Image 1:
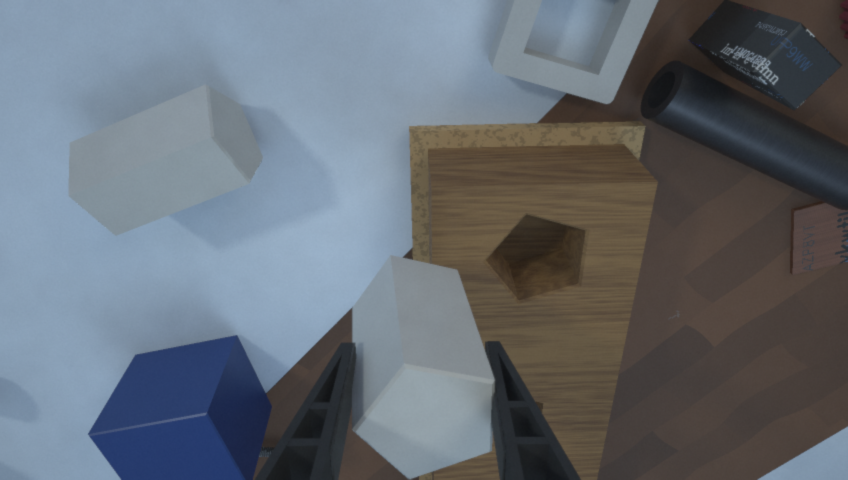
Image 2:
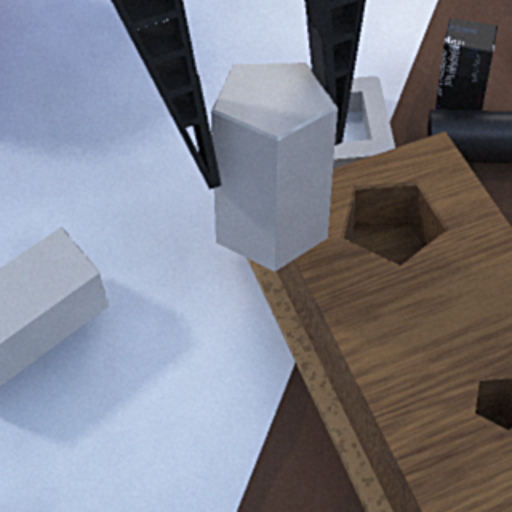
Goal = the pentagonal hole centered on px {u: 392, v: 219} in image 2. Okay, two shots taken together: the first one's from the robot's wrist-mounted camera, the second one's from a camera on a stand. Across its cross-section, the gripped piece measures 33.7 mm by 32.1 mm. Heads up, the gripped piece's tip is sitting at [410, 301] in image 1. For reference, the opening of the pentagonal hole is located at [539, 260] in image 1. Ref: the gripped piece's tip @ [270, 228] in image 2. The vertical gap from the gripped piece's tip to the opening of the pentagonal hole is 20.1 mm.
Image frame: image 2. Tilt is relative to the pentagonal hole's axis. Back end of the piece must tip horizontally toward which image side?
Left
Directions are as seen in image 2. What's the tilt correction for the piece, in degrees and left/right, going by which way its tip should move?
2° right
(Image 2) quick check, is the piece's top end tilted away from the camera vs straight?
yes
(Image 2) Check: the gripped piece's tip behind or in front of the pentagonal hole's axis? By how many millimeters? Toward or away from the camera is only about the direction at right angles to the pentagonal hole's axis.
19.6 mm in front
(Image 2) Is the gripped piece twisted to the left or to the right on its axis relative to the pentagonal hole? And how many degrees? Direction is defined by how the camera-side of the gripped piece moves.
0°
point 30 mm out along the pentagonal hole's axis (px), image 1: [559, 314]
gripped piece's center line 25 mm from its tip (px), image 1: [418, 350]
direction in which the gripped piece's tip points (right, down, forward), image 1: [-0.11, -0.42, 0.90]
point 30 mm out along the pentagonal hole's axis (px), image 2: [398, 161]
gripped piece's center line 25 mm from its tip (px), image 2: [271, 170]
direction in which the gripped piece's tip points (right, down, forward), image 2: [-0.05, 0.72, 0.69]
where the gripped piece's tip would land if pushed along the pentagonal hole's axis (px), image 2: [273, 265]
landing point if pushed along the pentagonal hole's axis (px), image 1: [410, 266]
